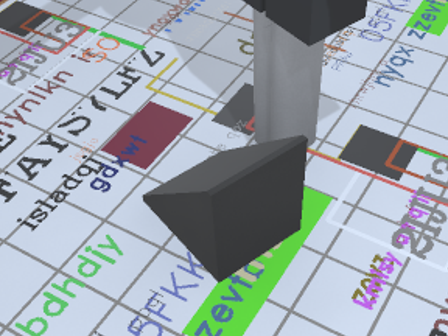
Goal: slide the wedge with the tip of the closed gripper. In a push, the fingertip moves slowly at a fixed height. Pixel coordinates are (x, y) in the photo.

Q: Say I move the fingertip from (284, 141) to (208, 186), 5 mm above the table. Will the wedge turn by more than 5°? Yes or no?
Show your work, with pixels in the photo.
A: In the photo, it goes mostly left.
The center of mass is at (230, 197). Projected to the push's height, it's at (231, 216).
The push's line passes above the center of mass.
Pushing left, above the center of mass, turns it counterclockwise.
Answer: Yes
